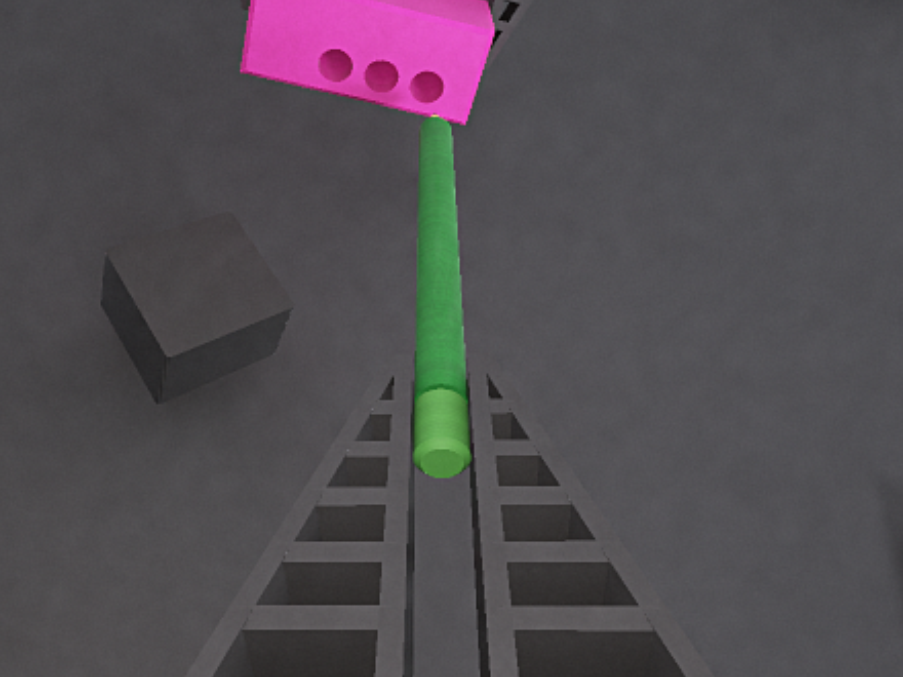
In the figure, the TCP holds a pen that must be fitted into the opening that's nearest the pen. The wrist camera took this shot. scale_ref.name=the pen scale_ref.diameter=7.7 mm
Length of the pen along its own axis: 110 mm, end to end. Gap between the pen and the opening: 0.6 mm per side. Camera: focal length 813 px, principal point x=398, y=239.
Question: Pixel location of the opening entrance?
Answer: x=426, y=87
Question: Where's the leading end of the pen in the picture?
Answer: x=435, y=114
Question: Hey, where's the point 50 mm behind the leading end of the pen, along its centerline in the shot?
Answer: x=437, y=222
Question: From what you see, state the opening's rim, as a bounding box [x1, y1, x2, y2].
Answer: [409, 71, 443, 103]
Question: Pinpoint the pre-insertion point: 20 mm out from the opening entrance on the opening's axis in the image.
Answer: x=427, y=119
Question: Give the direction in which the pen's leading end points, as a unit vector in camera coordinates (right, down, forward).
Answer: [0.03, -0.55, 0.84]
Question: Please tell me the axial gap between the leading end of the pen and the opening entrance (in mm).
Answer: 13.1 mm
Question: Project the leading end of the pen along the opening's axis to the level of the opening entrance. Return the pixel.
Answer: x=433, y=93
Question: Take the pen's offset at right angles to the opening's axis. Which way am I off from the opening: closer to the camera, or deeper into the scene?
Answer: Deeper into the scene.
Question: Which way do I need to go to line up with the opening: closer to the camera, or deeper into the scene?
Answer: Closer to the camera.
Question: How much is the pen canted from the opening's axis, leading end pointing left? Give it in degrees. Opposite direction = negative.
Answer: -0.7
